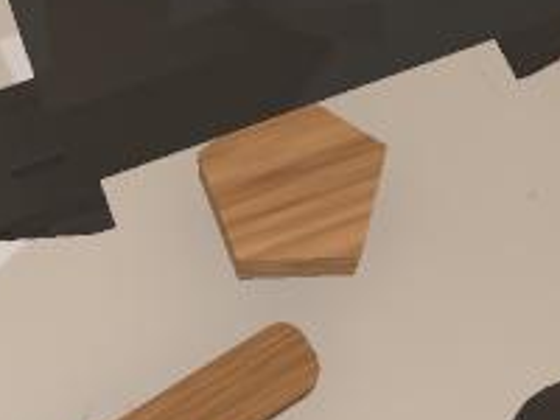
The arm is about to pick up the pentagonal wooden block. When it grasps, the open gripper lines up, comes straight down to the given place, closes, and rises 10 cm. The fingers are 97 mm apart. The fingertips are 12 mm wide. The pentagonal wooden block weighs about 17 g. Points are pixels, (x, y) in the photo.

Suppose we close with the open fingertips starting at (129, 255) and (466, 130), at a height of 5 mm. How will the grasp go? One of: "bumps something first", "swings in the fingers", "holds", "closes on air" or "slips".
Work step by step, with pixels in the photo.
Way in: clear.
The fingers overlap it by 13 mm from their tips.
Width at the pads: 46 mm
Once gripped, the pads press on it head-on.
Weight: about 17 g
Center of mass: (292, 190), 3 mm horizontally from the middle of where it's gripped
The pads can hold that.
Answer: holds
